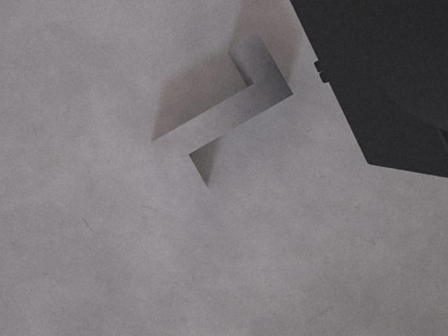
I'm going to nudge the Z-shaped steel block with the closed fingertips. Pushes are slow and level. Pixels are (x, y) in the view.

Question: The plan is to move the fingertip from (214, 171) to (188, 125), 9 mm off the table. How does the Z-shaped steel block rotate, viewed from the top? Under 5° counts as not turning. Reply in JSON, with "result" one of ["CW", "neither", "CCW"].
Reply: {"result": "CW"}
